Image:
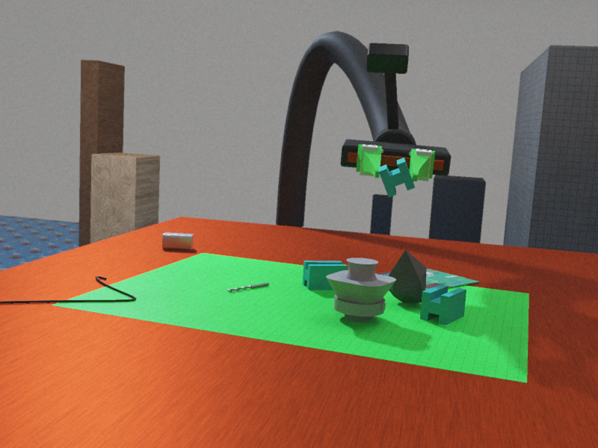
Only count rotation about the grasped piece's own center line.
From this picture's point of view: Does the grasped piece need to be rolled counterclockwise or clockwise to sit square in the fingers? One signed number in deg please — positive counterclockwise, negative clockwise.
-27
